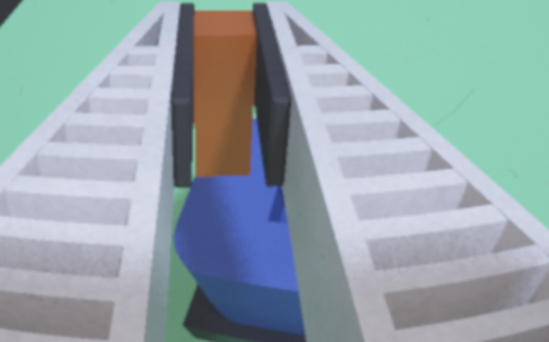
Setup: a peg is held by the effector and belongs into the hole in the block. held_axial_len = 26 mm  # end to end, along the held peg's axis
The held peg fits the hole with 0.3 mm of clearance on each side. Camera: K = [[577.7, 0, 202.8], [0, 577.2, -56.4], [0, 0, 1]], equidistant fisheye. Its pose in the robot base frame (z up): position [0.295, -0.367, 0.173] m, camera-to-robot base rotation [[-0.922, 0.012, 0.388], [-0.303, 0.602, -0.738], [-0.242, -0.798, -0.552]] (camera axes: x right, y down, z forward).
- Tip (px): [221, 159]
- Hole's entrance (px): [292, 205]
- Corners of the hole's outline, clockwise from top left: [277, 186], [317, 190], [308, 226], [267, 221]
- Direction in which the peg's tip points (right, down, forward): [0.00, 0.96, 0.29]
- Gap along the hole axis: 38.3 mm
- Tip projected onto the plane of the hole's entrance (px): [259, 249]
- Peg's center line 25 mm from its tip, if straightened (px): [182, 64]
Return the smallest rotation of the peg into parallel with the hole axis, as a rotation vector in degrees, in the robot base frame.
[-22, 7, 0]
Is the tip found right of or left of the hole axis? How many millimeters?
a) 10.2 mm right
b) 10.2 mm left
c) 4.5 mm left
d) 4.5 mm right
b
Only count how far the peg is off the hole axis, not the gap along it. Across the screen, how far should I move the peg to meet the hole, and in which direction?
10.2 mm to the right
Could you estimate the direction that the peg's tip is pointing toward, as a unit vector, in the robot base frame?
[0.12, 0.37, -0.92]
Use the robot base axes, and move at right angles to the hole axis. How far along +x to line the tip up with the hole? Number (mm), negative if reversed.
-4.8
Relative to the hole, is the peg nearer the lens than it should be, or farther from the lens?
Nearer
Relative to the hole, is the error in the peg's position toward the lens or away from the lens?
Toward the lens
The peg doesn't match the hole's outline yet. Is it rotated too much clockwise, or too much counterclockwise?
It's rotated too much counterclockwise.
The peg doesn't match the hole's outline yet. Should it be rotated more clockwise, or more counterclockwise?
It should be rotated more clockwise.
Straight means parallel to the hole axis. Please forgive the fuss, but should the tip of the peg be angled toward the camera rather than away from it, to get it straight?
No
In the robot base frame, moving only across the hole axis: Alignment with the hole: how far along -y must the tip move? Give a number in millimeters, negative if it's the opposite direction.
12.1
